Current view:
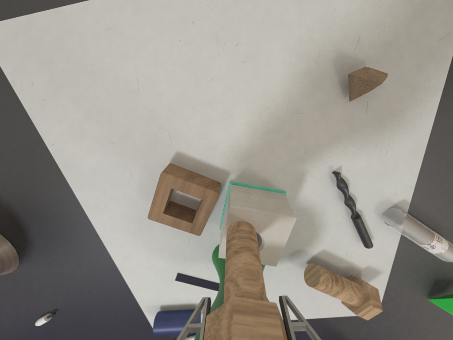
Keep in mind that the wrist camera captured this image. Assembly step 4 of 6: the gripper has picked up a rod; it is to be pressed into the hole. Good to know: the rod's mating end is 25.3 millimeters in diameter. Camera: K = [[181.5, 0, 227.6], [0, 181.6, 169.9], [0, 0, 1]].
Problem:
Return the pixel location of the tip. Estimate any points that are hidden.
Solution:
(241, 232)
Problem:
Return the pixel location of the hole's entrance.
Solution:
(248, 243)
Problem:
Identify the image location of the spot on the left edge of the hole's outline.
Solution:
(233, 244)
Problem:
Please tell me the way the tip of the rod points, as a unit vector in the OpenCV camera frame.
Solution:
[0.02, -0.40, 0.92]
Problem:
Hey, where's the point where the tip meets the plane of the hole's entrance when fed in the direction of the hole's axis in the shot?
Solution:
(241, 232)
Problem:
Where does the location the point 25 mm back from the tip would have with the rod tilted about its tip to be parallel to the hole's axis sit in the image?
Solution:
(242, 257)
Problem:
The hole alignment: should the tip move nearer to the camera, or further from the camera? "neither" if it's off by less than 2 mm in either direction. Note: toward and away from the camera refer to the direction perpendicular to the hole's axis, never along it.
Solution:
Further
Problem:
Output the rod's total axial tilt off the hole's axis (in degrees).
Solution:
0
